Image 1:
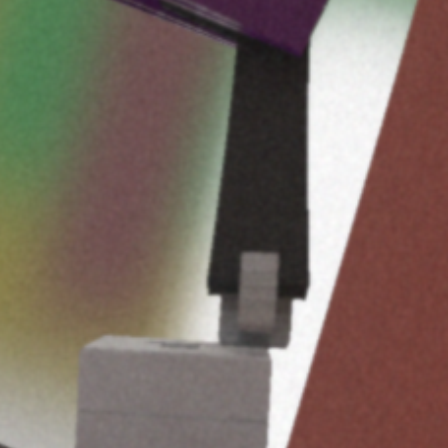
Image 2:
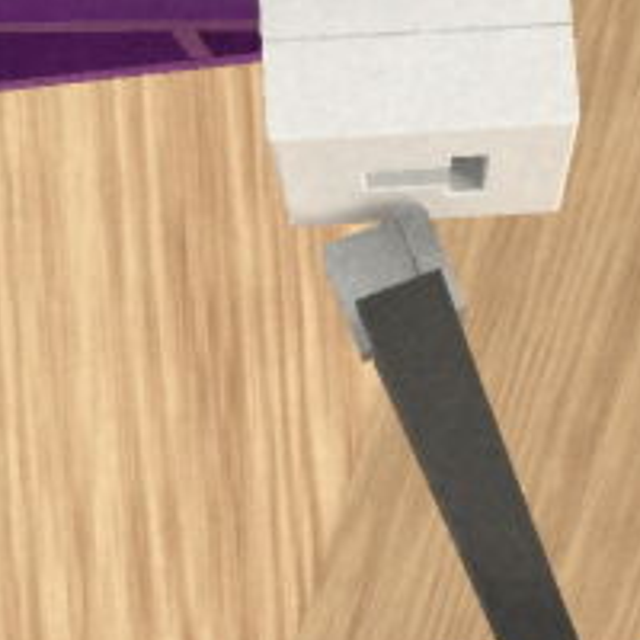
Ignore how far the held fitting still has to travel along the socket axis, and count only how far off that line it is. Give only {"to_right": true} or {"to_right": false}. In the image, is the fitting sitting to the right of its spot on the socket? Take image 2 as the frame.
{"to_right": false}
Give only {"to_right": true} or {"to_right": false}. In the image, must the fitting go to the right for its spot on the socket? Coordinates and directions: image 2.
{"to_right": true}
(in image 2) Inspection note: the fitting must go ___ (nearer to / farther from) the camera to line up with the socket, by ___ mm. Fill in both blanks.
Nearer to, 8.4 mm
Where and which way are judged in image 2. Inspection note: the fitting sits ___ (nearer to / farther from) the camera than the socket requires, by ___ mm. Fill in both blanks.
Farther from, 8.4 mm
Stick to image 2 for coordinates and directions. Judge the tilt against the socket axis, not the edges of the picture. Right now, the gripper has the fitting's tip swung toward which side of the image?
Left
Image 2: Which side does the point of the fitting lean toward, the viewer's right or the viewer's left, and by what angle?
The viewer's left, 18°
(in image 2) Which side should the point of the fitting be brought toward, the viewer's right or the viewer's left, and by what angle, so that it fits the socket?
The viewer's right, 18°
